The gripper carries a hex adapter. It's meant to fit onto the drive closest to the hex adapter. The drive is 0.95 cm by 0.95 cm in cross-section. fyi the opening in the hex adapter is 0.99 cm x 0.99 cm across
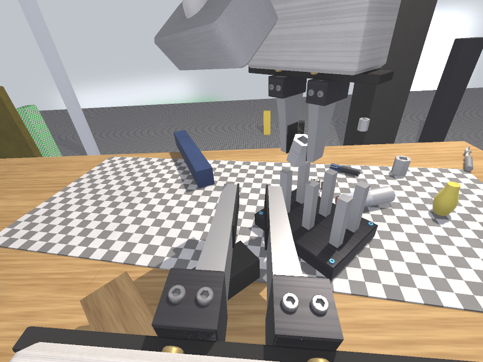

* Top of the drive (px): [286, 171]
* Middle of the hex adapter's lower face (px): [295, 160]
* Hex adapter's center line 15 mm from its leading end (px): [300, 148]
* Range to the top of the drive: 25.2 cm
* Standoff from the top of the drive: 13.9 mm
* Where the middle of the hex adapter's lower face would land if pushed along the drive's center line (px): [295, 172]
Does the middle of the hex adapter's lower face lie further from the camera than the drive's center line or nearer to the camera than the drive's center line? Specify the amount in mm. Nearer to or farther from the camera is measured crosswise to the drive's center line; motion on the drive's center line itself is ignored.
1.6 mm nearer
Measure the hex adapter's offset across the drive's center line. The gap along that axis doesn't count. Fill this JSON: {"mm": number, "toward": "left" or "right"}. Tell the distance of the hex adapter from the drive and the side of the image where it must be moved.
{"mm": 8.9, "toward": "left"}
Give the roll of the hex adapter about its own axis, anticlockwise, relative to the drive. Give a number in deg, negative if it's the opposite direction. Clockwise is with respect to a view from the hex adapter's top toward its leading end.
2
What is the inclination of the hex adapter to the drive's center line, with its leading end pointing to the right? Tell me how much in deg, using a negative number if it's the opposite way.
-14
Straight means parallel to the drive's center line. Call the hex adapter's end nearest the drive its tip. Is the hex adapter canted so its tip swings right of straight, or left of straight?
Left
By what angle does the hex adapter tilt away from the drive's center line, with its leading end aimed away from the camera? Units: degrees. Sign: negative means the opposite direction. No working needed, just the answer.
11
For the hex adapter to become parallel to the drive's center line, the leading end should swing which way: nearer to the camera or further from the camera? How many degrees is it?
11 degrees nearer
